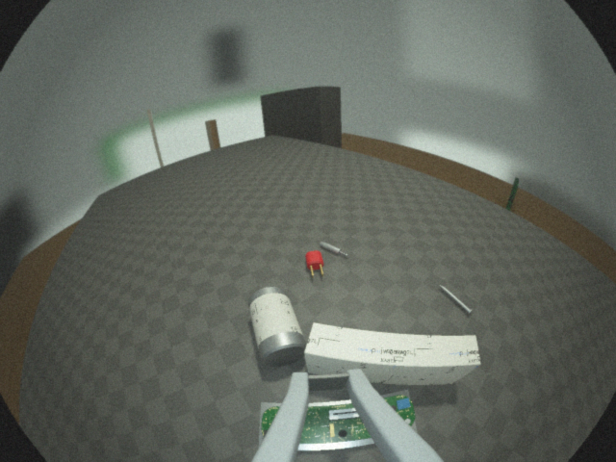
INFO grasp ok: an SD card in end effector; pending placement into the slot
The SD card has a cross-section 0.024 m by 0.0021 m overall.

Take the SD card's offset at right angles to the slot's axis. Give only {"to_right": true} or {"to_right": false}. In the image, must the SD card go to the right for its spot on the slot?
{"to_right": true}
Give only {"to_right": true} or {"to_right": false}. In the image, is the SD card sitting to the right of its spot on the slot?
{"to_right": false}
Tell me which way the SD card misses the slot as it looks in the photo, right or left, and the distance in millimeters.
Left, 17.1 millimeters
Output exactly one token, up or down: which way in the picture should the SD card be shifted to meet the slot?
down
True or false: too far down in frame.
False
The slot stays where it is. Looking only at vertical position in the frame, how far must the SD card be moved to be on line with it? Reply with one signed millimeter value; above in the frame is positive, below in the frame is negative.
-18.1 mm
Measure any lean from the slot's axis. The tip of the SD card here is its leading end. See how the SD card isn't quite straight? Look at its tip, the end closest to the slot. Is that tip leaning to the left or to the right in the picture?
Left
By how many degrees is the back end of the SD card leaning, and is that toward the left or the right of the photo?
3°, toward the right.
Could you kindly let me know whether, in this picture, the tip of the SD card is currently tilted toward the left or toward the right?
The tip is tilted toward the left.
